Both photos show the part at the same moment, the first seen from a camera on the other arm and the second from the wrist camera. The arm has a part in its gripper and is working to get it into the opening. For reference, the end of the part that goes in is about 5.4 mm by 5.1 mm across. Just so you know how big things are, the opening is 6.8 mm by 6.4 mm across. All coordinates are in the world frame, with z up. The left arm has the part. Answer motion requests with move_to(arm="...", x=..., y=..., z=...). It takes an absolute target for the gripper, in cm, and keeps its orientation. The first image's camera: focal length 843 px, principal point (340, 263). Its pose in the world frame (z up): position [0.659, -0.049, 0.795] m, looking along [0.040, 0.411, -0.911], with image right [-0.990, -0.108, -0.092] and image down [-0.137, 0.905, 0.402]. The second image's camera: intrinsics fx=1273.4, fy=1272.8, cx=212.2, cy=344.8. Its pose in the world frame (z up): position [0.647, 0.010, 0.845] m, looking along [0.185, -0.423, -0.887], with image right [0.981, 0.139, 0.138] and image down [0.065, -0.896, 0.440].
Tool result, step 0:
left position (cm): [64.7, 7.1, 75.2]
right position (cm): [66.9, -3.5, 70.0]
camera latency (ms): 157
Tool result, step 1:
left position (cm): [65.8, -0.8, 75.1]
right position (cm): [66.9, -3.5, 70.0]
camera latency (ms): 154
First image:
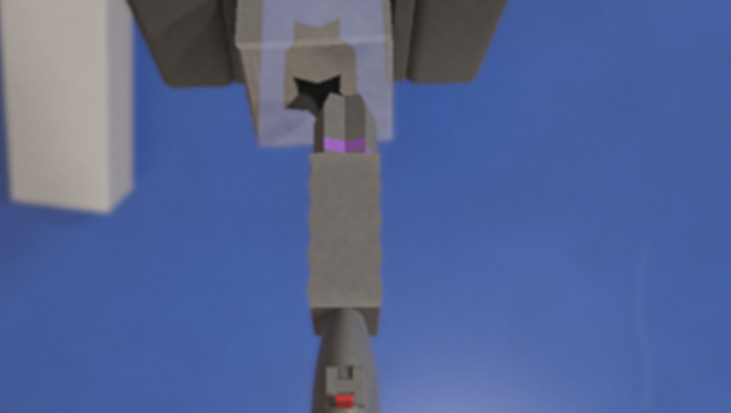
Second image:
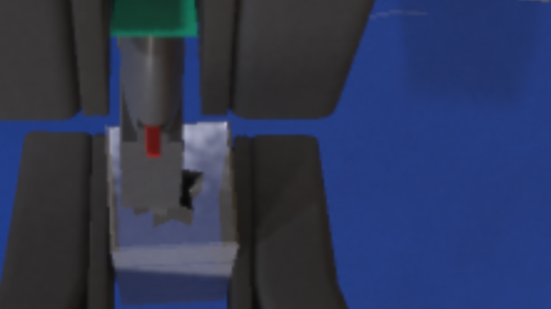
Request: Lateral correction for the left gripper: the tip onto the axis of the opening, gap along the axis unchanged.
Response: move_to(arm="left", x=66.0, y=-0.6, z=75.0)

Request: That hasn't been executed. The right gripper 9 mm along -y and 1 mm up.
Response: move_to(arm="right", x=66.9, y=-4.4, z=70.1)

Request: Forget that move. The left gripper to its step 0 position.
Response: move_to(arm="left", x=64.7, y=7.1, z=75.2)
